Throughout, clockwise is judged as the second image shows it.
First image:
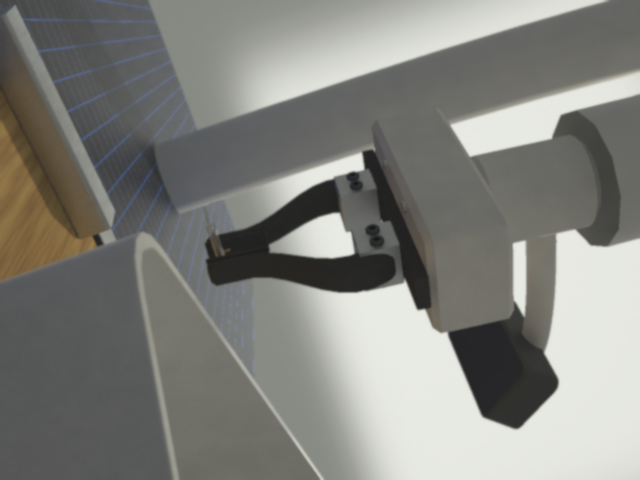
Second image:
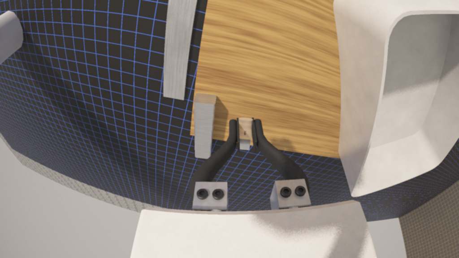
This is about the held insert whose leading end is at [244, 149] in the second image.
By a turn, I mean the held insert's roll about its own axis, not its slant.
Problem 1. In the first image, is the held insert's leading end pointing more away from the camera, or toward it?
Toward
